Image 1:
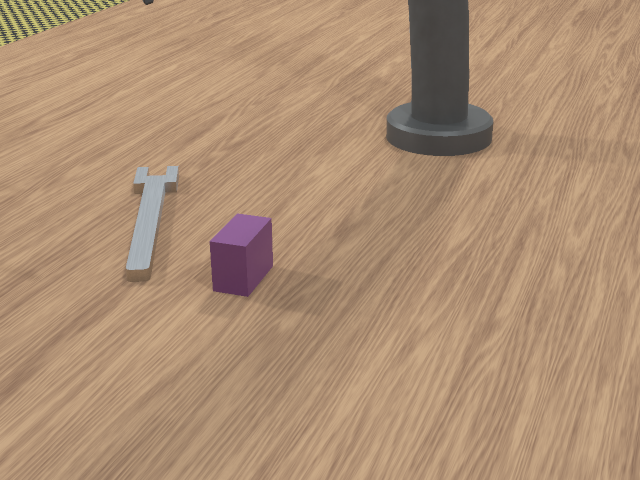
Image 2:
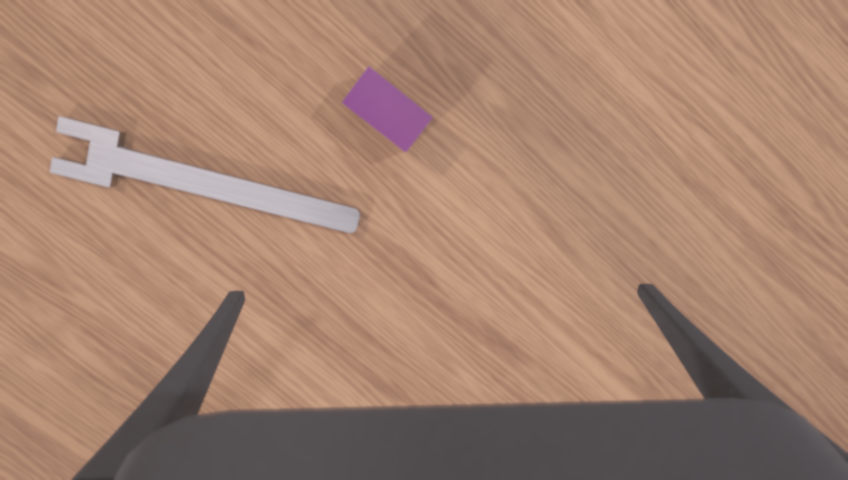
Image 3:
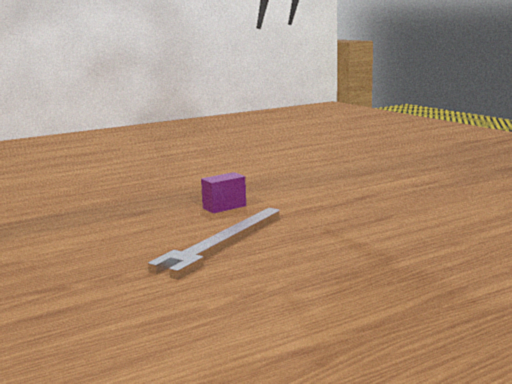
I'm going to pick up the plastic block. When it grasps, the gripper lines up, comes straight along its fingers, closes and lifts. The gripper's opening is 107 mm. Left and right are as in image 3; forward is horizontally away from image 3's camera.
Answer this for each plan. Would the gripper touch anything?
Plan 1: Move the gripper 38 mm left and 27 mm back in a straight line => No
